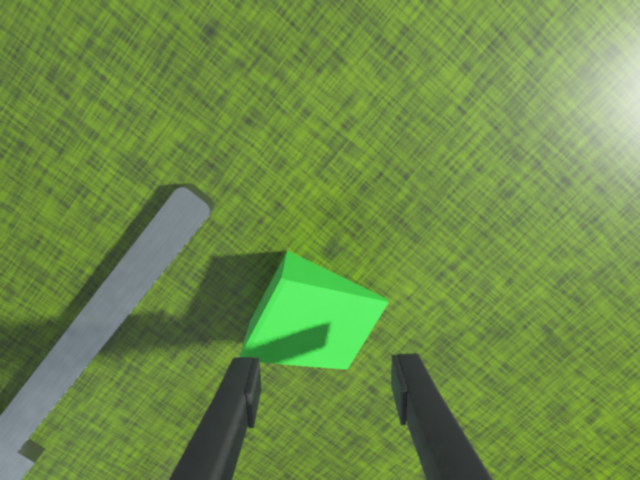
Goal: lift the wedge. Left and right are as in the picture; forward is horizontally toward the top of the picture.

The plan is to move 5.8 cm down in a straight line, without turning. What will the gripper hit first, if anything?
The wedge
